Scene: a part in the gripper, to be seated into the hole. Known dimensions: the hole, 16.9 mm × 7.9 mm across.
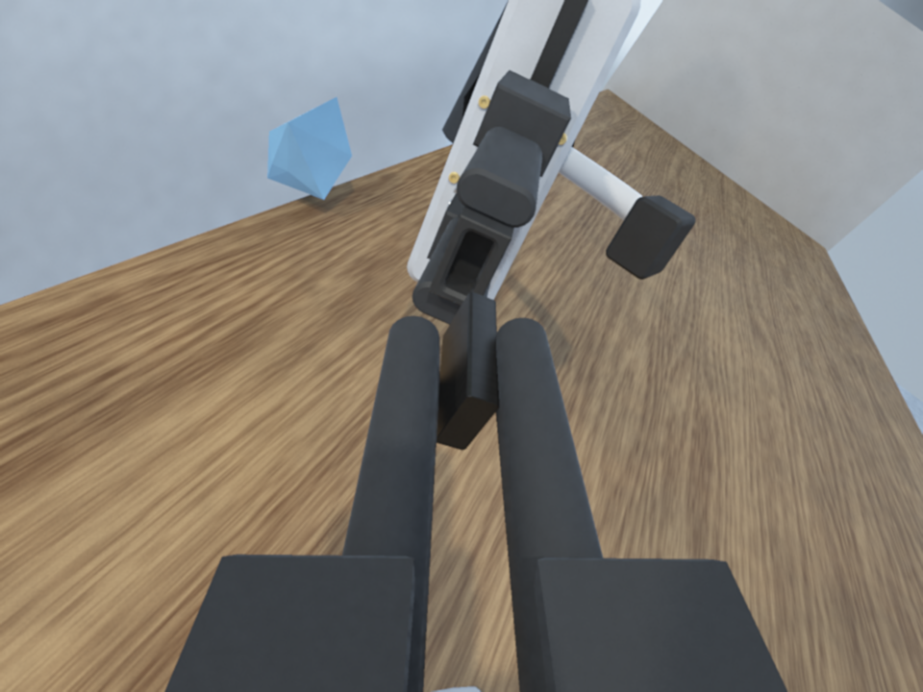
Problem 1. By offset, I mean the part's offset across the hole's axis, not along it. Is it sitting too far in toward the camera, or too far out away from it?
Too far out away from it
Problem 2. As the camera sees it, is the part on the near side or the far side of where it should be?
the far side
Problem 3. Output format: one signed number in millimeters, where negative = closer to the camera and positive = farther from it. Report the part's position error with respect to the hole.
4
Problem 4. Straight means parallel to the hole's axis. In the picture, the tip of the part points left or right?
left
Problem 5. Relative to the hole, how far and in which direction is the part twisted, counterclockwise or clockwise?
It's twisted 3° clockwise.
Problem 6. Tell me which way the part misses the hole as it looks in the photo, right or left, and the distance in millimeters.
Right, 4 millimeters
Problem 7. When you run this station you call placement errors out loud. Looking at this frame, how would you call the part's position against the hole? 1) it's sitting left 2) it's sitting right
2
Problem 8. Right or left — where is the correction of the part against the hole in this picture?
Left
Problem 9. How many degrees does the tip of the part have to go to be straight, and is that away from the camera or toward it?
10°, away from the camera
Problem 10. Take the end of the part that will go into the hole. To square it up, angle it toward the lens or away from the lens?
Away from the lens
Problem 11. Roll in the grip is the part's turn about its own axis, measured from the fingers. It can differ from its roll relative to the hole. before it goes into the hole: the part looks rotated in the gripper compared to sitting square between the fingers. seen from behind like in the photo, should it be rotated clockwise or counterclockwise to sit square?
counterclockwise
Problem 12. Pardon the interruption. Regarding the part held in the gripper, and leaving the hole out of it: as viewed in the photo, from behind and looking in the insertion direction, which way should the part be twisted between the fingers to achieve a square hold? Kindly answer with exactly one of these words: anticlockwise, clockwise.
anticlockwise
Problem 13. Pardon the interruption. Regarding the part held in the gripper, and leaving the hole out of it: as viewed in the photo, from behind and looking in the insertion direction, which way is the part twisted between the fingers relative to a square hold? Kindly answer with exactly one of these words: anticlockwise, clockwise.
clockwise
